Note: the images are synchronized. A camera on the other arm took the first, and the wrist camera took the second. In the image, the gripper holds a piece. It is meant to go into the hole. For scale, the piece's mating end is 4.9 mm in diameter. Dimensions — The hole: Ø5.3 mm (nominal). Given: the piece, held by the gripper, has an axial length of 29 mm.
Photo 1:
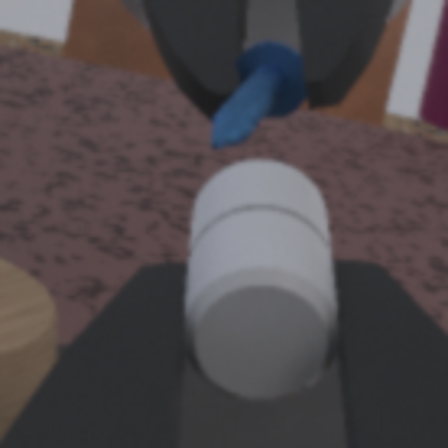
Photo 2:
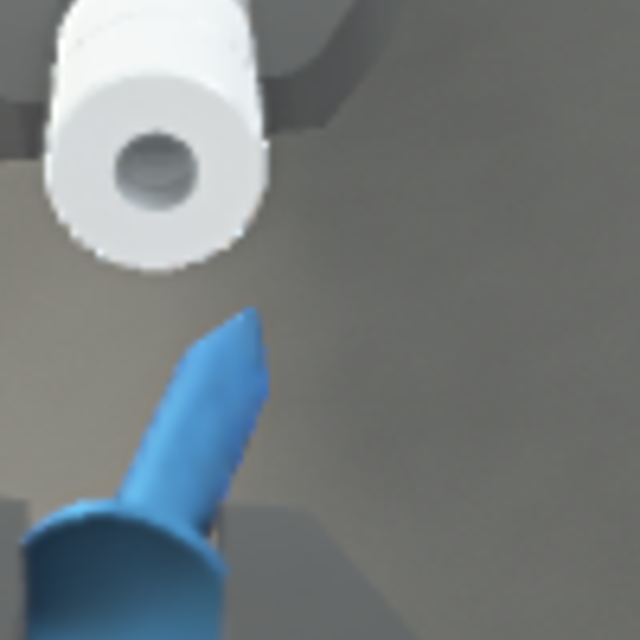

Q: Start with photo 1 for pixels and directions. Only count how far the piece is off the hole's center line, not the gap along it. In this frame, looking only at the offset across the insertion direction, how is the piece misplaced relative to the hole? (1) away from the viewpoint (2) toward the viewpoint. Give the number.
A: 1
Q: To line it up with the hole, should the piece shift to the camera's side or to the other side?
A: the camera's side
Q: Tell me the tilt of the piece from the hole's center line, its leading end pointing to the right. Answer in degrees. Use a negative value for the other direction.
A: -14.6
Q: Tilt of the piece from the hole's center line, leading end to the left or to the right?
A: Left
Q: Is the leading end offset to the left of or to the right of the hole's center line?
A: Left
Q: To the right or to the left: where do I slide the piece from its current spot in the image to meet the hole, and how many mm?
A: To the right, 5.1 mm
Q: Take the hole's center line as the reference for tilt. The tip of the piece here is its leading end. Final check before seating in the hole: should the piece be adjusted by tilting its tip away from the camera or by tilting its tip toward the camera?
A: It should be adjusted by tilting its tip 3.1° away from the camera.
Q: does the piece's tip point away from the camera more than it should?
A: no
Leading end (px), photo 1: (214,146)
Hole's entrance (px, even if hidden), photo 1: (259,219)
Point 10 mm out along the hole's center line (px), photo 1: (259,179)
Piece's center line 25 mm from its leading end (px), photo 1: (266,86)
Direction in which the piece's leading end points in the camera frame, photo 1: [-0.25, 0.39, -0.89]
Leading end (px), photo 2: (252,312)
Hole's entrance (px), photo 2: (156,172)
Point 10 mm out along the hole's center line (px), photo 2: (156,233)
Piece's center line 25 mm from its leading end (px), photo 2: (139,569)
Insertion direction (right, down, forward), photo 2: [0.02, -0.45, 0.89]
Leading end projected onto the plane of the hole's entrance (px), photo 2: (240,174)
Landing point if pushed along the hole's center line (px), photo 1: (209,227)
